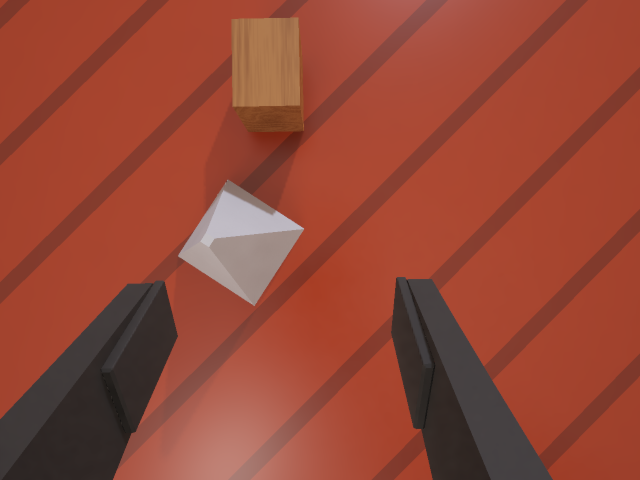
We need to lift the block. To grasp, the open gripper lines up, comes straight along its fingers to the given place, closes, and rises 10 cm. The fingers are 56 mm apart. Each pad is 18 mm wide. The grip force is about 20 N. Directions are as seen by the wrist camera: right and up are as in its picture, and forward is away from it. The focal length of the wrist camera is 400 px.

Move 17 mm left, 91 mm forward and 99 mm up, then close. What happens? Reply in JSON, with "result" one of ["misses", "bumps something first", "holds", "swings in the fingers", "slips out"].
{"result": "holds"}

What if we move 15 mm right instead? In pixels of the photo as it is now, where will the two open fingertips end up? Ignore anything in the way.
[231, 308] and [452, 305]

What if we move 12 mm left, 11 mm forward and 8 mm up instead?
[144, 272] and [343, 269]

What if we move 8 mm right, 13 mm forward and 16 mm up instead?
[216, 246] and [411, 243]

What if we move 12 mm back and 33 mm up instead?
[151, 171] and [403, 167]

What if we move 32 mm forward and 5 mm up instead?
[207, 277] and [375, 275]

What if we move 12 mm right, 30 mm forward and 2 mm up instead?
[243, 285] and [414, 283]

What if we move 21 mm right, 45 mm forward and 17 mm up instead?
[274, 240] and [427, 237]

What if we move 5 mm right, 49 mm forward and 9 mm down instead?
[232, 309] and [382, 307]
